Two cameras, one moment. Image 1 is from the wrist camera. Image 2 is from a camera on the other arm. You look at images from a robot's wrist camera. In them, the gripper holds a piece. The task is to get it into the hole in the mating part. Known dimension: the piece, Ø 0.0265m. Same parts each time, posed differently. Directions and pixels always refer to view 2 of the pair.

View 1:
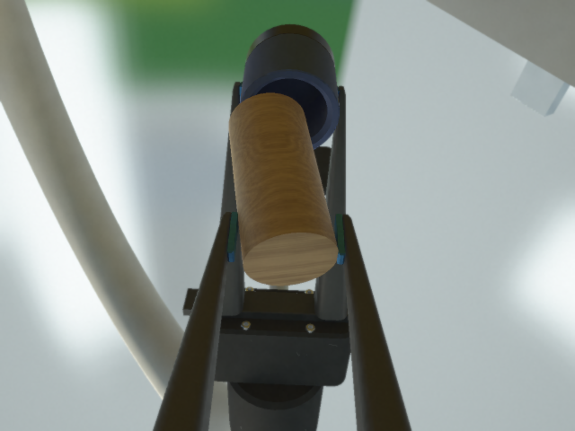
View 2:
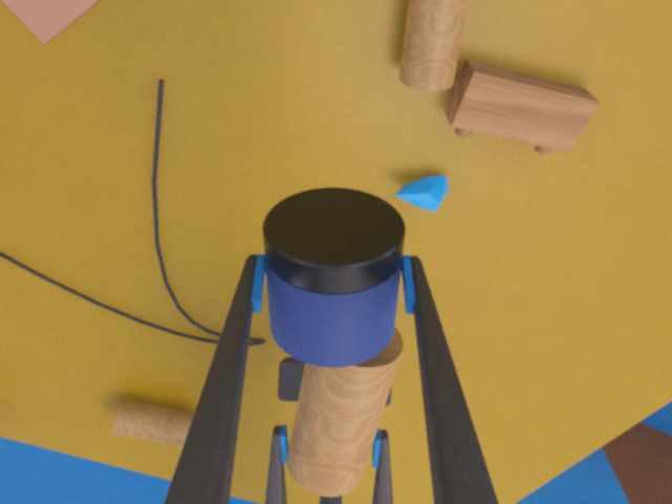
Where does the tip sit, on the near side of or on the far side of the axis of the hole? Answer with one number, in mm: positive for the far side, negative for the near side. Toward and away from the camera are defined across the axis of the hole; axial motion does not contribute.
-0.2

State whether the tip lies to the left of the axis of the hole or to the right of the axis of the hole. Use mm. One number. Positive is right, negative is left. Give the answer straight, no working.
7.5

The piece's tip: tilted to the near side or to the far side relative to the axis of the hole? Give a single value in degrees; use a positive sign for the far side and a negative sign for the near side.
6

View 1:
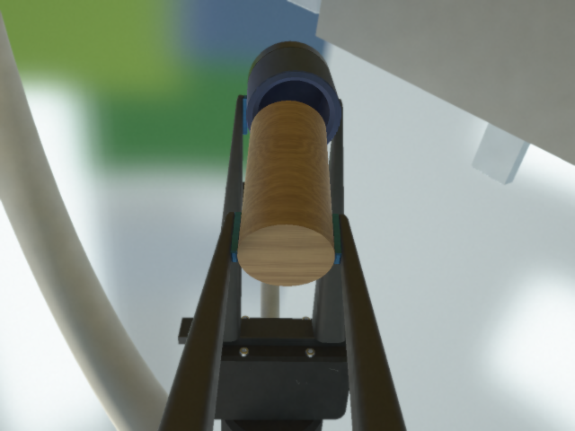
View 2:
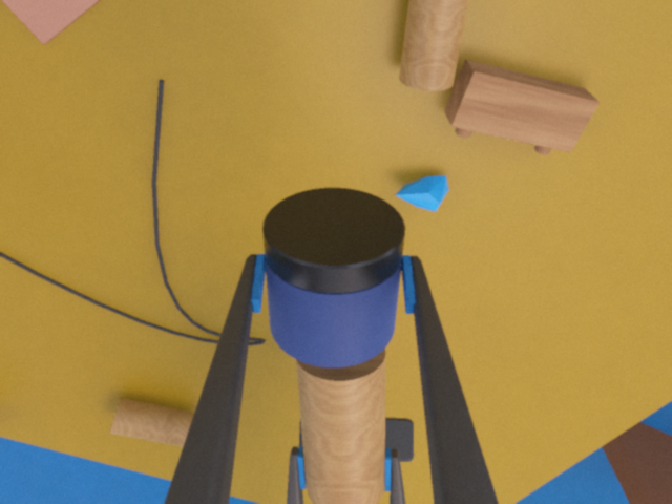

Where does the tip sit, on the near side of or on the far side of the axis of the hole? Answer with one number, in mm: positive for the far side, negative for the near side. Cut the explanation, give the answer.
-0.6

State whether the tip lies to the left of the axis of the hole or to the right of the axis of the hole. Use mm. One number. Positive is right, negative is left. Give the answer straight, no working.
2.6

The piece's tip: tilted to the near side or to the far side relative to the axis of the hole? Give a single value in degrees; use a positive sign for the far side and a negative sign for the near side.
10

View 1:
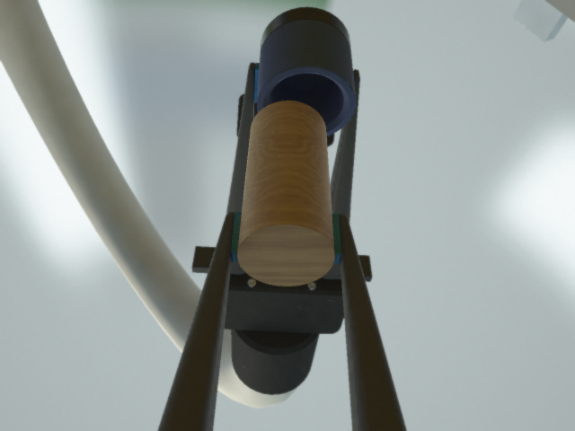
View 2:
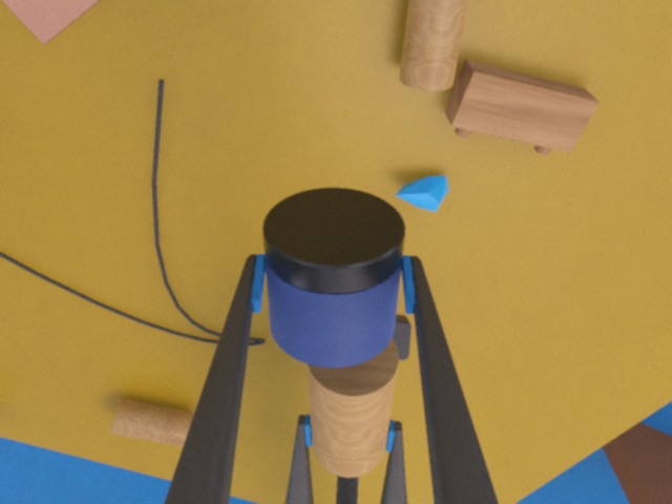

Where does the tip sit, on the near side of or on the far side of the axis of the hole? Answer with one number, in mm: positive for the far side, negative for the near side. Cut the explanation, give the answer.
-3.2

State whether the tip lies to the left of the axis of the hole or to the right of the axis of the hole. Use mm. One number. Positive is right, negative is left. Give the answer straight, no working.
6.1

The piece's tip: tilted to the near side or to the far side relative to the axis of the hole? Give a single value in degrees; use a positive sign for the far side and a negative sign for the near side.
-10

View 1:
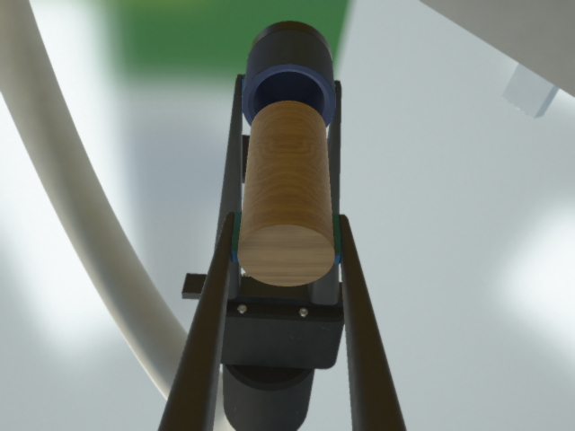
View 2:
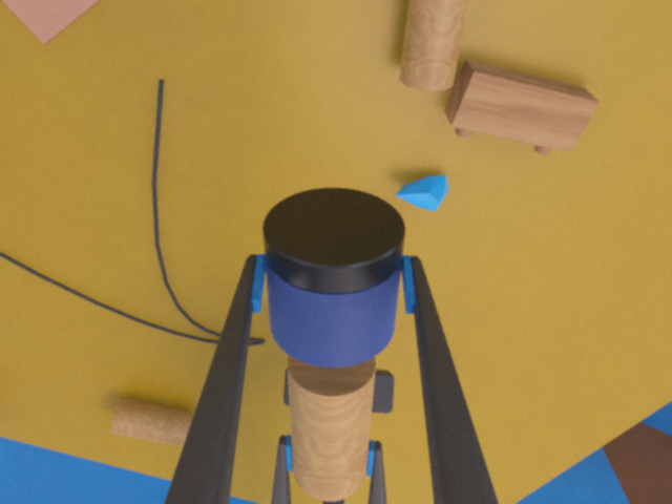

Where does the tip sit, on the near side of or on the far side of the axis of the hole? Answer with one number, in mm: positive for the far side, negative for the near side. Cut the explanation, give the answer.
0.0

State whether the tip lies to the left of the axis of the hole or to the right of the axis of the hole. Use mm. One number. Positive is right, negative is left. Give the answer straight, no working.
0.0

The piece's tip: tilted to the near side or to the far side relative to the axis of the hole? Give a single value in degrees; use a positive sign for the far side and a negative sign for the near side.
0

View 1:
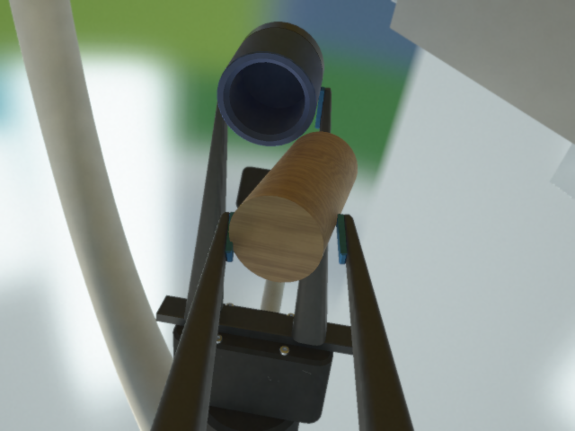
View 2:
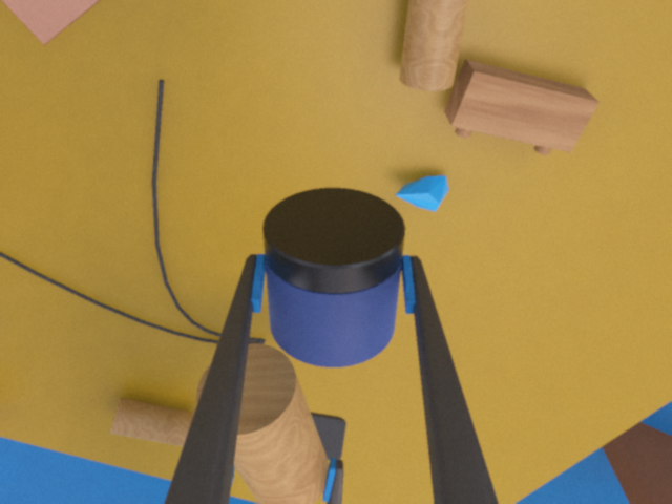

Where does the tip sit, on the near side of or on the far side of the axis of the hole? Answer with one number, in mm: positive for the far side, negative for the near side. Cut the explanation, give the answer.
-18.1

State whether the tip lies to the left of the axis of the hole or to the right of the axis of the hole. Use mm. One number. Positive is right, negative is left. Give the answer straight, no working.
-24.1

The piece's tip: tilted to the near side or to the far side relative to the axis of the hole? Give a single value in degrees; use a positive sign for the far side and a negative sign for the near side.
-9

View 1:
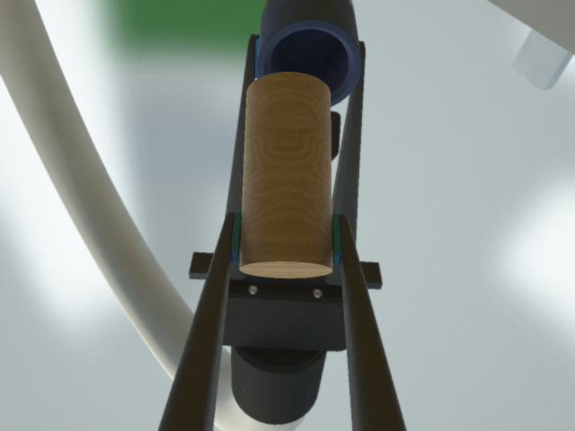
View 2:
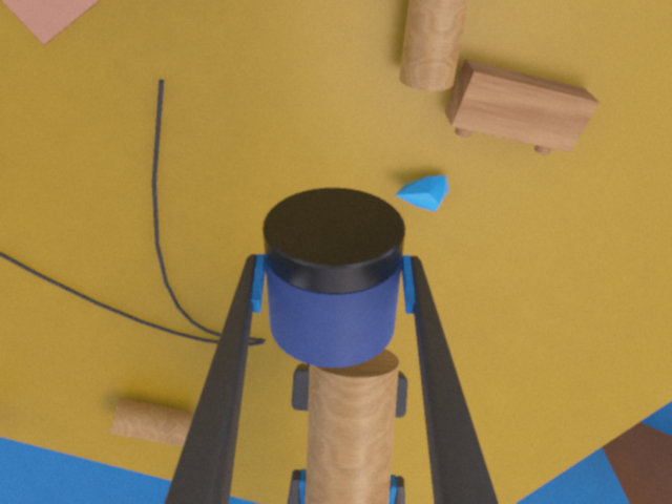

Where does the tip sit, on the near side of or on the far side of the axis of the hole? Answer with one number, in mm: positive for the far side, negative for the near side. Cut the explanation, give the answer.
-0.1

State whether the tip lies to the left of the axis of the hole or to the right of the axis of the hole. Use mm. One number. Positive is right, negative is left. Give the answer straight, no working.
6.7

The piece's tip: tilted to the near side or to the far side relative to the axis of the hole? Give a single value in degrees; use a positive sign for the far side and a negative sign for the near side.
24
